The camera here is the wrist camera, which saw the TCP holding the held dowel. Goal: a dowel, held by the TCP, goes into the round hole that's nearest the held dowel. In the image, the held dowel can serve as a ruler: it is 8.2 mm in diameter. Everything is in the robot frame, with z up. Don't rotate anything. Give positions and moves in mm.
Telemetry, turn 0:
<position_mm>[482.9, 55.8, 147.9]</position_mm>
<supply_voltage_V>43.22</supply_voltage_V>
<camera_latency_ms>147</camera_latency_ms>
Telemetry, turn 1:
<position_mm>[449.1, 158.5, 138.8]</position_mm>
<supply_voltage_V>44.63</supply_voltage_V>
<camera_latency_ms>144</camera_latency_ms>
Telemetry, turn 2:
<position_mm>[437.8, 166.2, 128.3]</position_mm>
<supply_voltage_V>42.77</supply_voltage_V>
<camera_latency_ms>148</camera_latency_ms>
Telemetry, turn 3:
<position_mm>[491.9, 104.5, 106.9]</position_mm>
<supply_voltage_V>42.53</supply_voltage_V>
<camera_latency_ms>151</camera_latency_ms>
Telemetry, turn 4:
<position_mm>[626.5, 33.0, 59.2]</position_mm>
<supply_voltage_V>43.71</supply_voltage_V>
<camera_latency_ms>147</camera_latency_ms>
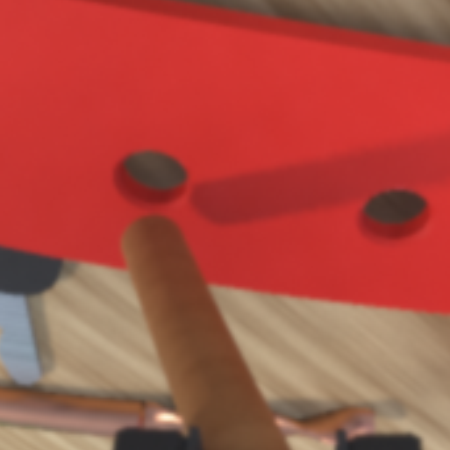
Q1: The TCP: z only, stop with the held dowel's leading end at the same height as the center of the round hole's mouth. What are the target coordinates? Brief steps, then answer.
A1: Now at [626.5, 33.0, 59.2]
Move by [0.0, 0.0, -6.4]
x: 626.5 + 0.0 = 626.5
y: 33.0 + 0.0 = 33.0
z: 59.2 - 6.4 = 52.8
=> [626.5, 33.0, 52.8]
